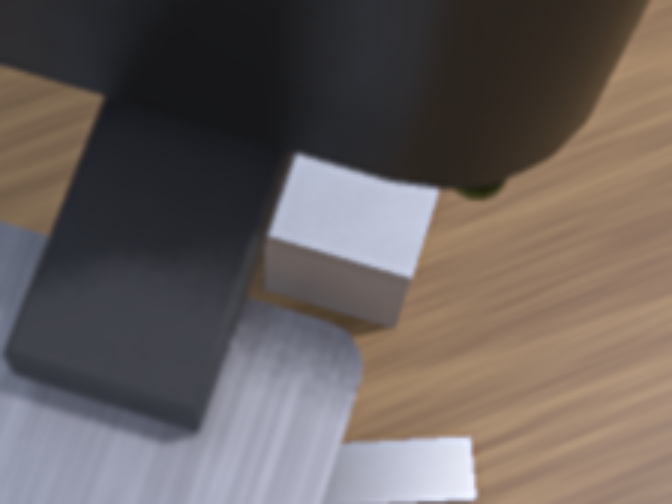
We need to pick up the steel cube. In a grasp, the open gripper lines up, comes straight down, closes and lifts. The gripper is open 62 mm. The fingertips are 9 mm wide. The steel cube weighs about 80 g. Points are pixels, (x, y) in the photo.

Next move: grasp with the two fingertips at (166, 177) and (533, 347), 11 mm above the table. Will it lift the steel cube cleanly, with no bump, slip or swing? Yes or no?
Yes
